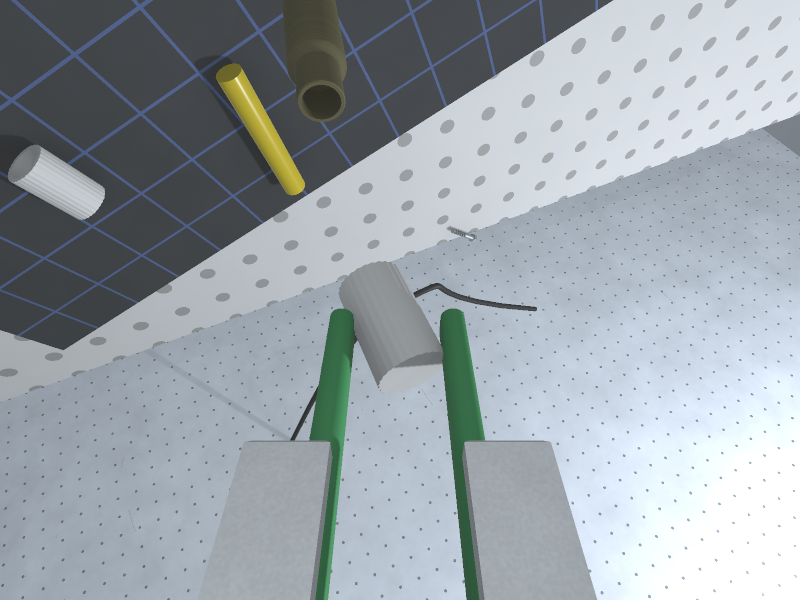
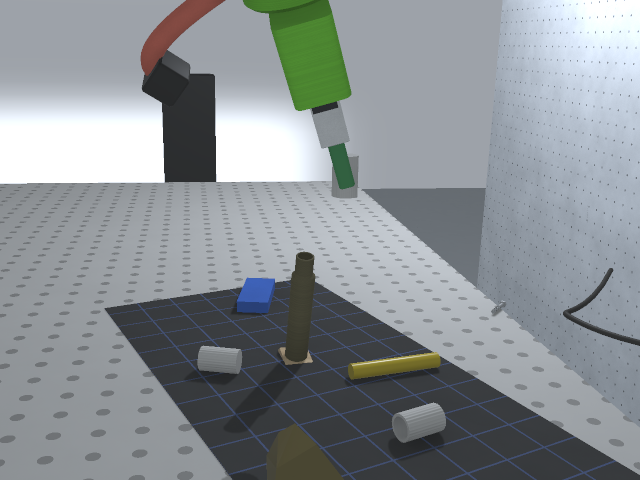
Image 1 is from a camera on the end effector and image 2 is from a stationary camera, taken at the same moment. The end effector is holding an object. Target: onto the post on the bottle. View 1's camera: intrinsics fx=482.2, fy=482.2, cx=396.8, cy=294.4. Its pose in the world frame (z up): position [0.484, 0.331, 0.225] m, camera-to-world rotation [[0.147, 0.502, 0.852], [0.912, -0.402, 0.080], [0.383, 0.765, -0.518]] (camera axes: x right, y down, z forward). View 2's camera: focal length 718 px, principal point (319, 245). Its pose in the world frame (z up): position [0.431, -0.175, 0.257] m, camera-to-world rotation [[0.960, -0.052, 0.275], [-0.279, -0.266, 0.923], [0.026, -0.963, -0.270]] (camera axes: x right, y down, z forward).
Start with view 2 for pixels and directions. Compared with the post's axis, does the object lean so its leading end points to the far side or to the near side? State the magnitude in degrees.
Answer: 13 degrees to the near side
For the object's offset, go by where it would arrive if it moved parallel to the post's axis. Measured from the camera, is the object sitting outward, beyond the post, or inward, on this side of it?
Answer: Outward
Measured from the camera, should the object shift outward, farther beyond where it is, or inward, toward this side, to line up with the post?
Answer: Inward
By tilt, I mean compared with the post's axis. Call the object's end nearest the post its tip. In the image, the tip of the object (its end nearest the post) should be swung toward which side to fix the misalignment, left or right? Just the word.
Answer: left
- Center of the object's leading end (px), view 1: (370, 284)
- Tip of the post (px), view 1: (321, 102)
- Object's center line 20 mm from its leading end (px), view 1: (396, 338)
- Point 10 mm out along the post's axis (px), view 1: (324, 124)
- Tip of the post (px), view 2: (305, 256)
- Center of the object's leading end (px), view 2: (344, 196)
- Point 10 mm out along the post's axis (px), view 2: (306, 244)
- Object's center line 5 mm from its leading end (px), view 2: (344, 189)
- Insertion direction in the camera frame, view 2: [-0.09, 0.87, 0.48]
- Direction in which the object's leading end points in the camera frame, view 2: [-0.02, 0.96, 0.26]
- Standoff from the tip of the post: 49.5 mm
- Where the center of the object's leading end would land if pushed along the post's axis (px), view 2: (337, 252)
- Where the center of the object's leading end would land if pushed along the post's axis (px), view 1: (351, 167)
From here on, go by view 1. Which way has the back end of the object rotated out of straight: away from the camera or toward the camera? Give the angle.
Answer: Toward the camera, 2°
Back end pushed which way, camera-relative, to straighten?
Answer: Away from the camera.
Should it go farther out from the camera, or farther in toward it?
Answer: Farther in toward the camera, 27.0 mm.
